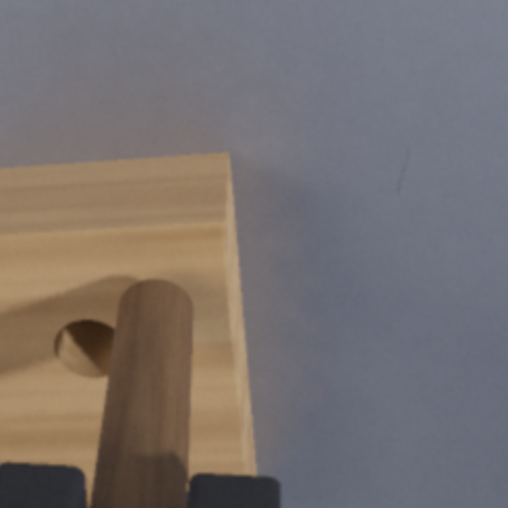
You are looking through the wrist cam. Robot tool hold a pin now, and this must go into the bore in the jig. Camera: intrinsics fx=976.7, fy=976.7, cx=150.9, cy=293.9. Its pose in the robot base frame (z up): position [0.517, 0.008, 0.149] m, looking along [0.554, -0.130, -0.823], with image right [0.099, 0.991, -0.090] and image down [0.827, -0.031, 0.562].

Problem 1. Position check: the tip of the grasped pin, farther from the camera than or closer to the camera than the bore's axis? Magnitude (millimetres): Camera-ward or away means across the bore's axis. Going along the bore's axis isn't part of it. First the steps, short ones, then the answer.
Tip at (155, 310), bore at (90, 349)
Gap along the axis ≈ 4.4 mm
Pushed straight in, it lands at (158, 293)
Its miss has a component of 67.4 px closer to the camera
Scale that way ≈ 5.04 px/mm
Offset = 67.4 / 5.04 = 13.4 mm
Answer: Closer, 13.4 mm
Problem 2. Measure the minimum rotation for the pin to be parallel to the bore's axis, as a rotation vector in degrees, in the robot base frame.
[2, 0, 0]
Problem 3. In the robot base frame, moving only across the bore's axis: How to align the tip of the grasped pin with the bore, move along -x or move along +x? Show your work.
Move right ≈ -8.9 mm, along [0.27, 0.96, 0.00]
Move farther from the camera ≈ 13.4 mm, along [0.96, -0.27, 0.00]
x: -8.9 × 0.27 + 13.4 × 0.96 = 10.5 mm
Answer: +x
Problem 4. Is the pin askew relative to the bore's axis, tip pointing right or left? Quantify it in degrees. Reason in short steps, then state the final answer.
Tip at (155, 310)
30 mm back along its center line: (143, 446)
If it were straight, that would be at (135, 446)
The difference has a component of 8.3 px right
At about 7.89 px/mm, that's 8.3 / 7.89 = 1.1 mm
Its back end leans asin(1.1 / 30) = 2° that way, so its tip points left
Answer: Left, 2°
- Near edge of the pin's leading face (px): (162, 279)
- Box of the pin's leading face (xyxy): [118, 278, 193, 340]
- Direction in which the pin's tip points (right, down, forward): [0.05, -0.56, 0.82]
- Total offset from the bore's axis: 16.1 mm
